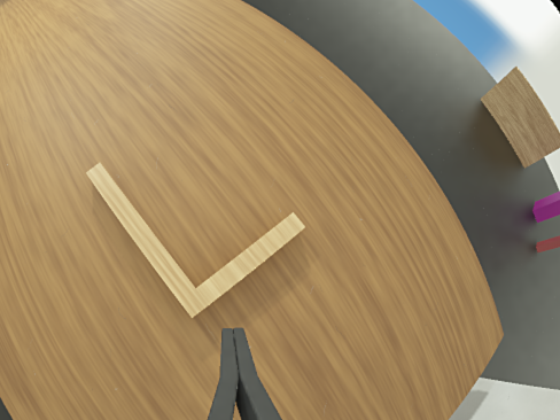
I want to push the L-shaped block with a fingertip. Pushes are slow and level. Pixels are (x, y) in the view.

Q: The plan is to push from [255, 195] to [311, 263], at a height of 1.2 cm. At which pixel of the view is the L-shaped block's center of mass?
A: [183, 243]

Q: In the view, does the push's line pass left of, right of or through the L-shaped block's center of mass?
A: Right of it

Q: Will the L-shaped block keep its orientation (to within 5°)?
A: No
